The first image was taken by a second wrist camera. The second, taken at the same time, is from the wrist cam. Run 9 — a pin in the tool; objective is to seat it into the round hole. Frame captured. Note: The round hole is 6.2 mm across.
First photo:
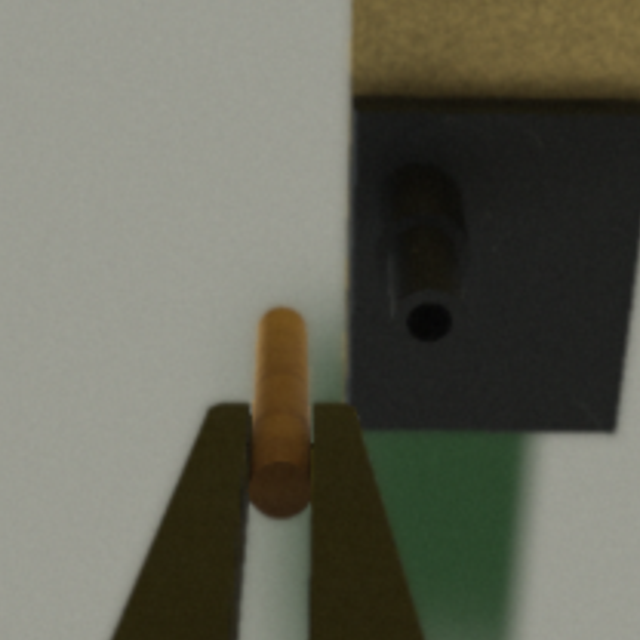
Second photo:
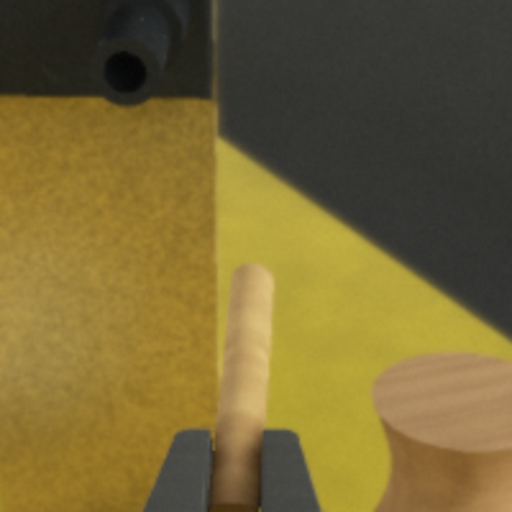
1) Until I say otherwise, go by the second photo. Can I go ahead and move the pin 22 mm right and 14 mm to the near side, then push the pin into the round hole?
No. That move goes the wrong way. Tilt the pin's tail end 11° to the near side, pivoting on its tip. Shift the pin 22 mm left and 14 mm to the near side. Then guide it straight in.
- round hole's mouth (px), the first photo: (429, 322)
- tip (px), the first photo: (281, 329)
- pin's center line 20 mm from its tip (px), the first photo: (281, 397)
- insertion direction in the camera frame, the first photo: [0.00, -0.50, 0.87]
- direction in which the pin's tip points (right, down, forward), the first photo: [-0.03, -0.33, 0.94]
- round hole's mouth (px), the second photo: (125, 72)
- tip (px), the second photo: (252, 280)
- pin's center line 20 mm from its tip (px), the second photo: (243, 383)
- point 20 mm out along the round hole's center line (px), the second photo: (108, 119)
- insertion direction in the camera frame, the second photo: [0.00, -0.50, 0.87]
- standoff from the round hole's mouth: 32 mm
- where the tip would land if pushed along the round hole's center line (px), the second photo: (256, 186)
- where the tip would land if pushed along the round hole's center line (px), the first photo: (289, 205)
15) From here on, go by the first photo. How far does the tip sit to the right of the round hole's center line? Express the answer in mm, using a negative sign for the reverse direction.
-18
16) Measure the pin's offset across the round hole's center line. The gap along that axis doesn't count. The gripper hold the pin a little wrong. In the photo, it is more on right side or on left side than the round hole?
Left side
